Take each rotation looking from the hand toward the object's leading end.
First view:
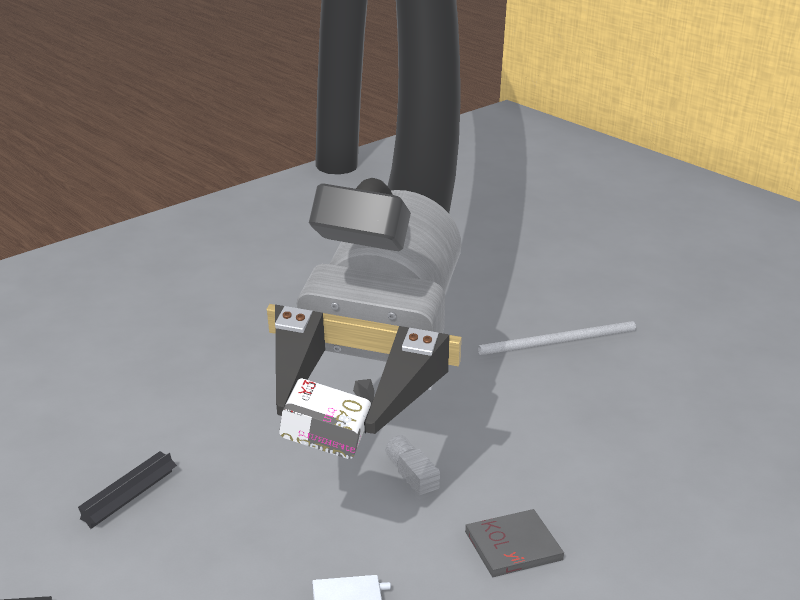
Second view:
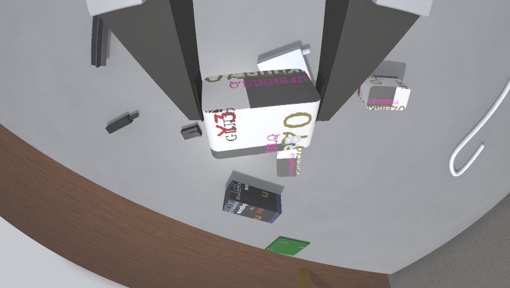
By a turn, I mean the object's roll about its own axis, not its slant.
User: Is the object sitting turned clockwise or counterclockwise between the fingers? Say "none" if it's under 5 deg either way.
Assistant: Counterclockwise
